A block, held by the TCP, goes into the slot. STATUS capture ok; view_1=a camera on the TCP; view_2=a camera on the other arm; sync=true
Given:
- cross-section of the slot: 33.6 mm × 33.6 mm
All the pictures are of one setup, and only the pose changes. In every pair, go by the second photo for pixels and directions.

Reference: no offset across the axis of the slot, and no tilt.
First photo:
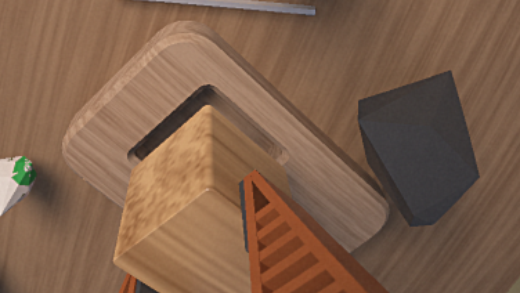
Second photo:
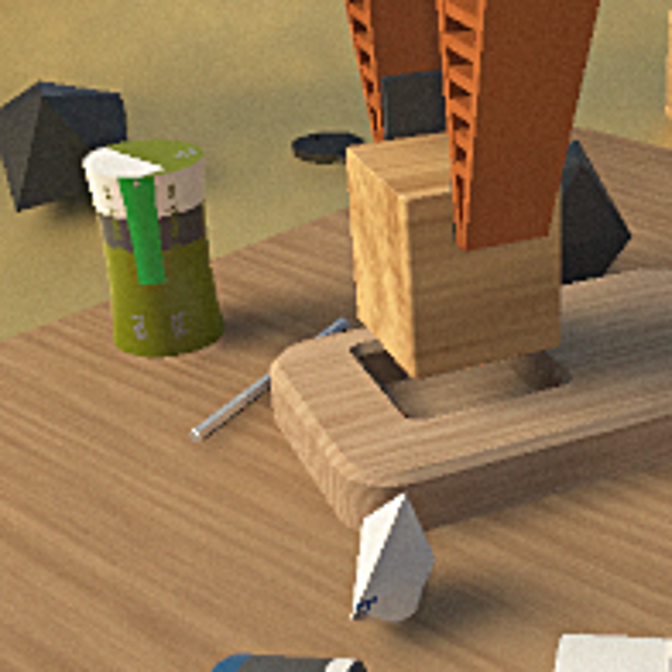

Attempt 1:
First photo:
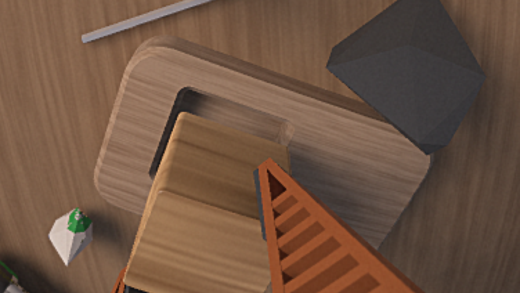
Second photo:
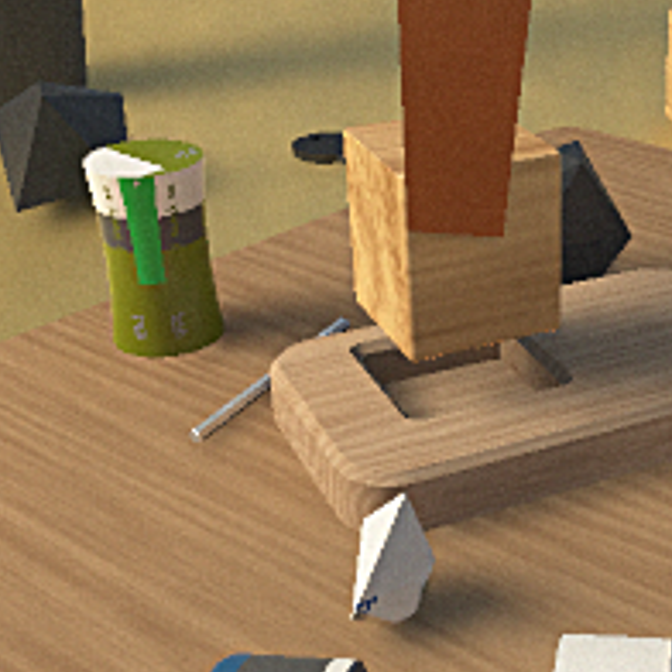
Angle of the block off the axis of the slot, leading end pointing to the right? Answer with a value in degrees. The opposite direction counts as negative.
0
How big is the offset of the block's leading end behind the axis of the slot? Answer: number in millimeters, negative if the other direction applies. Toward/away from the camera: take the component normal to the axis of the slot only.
-0.1
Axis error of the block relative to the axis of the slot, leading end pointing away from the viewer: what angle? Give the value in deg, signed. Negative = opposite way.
0
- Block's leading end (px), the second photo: [456, 313]
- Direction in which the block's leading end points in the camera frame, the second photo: [-0.02, 0.89, 0.46]
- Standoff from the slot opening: 11.8 mm

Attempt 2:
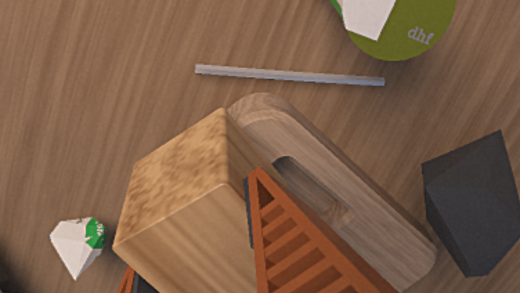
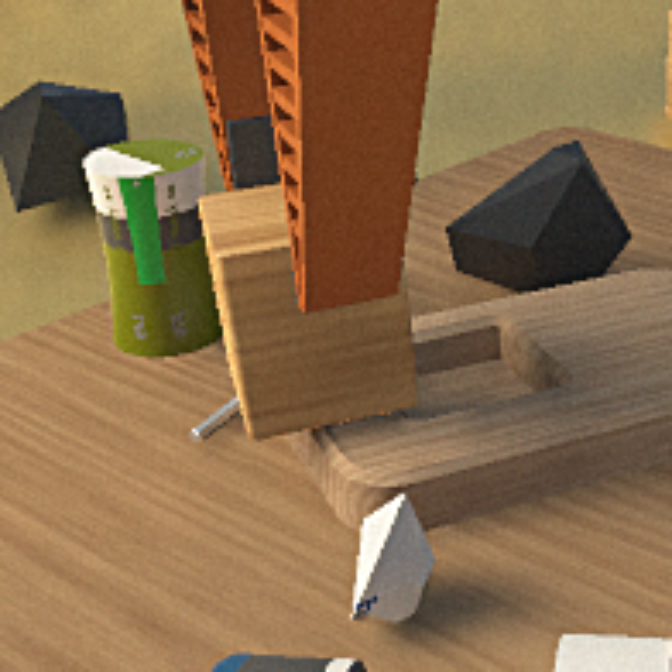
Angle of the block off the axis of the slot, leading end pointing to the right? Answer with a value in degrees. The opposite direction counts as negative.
3
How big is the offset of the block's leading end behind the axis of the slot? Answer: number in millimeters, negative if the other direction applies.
-11.2
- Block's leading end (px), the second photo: [323, 386]
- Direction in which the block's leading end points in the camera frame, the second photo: [0.03, 0.89, 0.46]
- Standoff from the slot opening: 2.8 mm
